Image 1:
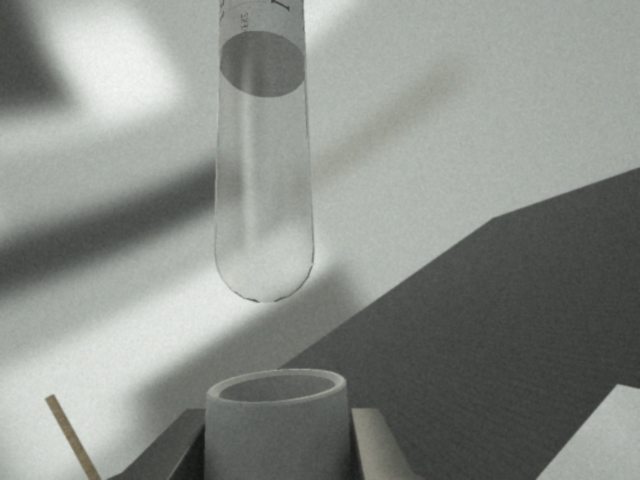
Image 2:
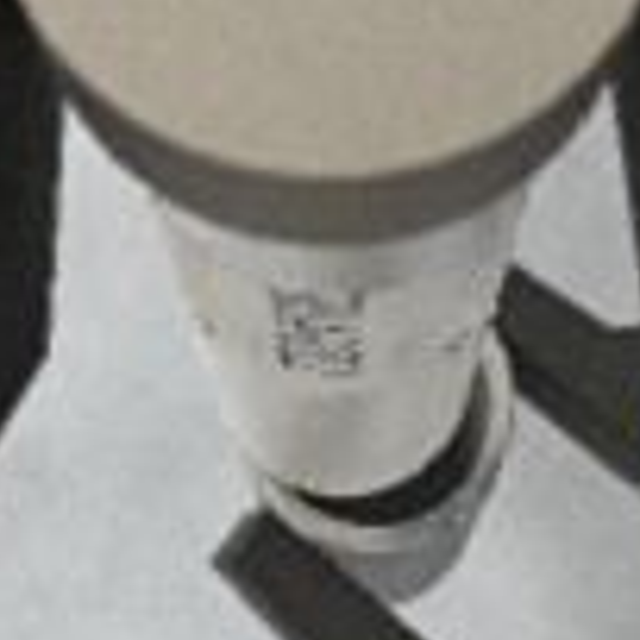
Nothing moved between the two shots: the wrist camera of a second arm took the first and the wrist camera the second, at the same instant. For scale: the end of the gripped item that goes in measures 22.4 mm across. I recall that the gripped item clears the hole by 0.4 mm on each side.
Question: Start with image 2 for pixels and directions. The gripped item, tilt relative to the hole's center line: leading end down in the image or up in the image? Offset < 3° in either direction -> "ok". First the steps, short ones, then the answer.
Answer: Leading end at x=343, y=382
50 mm back along its center line: x=340, y=255
If it were straight, that would be at x=340, y=255
The difference has a component of 0.0 px down in the image
At about 14.38 px/mm, that's 0.0 / 14.38 = 0.0 mm
Its tail end leans asin(0.0 / 50) = 0° that way
Answer: ok

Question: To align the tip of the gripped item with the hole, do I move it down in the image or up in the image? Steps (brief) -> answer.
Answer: Leading end at x=343, y=382, hole at x=374, y=401
Gap along the axis ≈ 16.3 mm
Pushed straight in, it lands at x=343, y=411
Its miss has a component of 9.9 px down in the image
Scale that way ≈ 10.54 px/mm
Offset = 9.9 / 10.54 = 0.9 mm
Answer: up
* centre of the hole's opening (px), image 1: x=278, y=382
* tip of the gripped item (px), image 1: x=266, y=302
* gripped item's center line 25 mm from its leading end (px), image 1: x=265, y=195
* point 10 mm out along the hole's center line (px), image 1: x=277, y=331
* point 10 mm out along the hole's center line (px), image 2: x=375, y=383
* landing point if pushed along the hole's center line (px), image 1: x=267, y=381
